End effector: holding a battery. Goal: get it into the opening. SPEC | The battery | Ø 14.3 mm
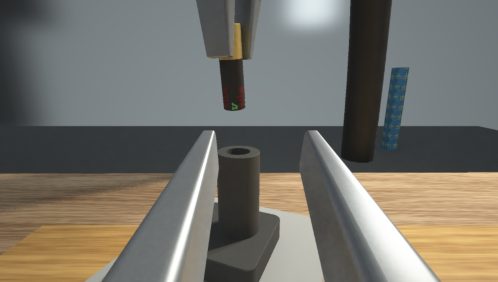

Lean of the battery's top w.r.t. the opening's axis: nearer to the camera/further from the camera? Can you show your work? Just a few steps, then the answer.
If it were straight, the battery would be seen about 83° from end-on
It's seen about 75° from end-on
Its top leans 83 - 75 = 8° nearer to the camera, so its lower end points further from the camera
So: Nearer

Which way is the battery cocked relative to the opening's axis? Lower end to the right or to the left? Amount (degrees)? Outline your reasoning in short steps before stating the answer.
Lower end at (234, 108)
20 mm back along its center line: (232, 77)
If it were straight, that would be at (234, 76)
The difference has a component of 2.1 px to the left
At about 1.59 px/mm, that's 2.1 / 1.59 = 1.3 mm
Its top leans asin(1.3 / 20) = 4° that way, so its lower end points to the right
So: Right, 4°

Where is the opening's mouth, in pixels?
(238, 151)

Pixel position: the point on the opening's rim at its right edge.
(250, 151)

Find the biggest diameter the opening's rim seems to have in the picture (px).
24 px

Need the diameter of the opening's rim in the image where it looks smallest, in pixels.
7 px

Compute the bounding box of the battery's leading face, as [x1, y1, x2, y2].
[223, 105, 245, 111]

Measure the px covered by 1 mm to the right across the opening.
1.5

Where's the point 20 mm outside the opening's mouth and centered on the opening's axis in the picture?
(237, 122)

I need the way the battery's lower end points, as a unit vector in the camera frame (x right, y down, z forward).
[0.06, 0.92, 0.39]

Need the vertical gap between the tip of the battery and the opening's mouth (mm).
29.1 mm

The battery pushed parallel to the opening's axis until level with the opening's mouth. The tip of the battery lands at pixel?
(235, 150)

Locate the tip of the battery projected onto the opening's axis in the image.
(237, 108)
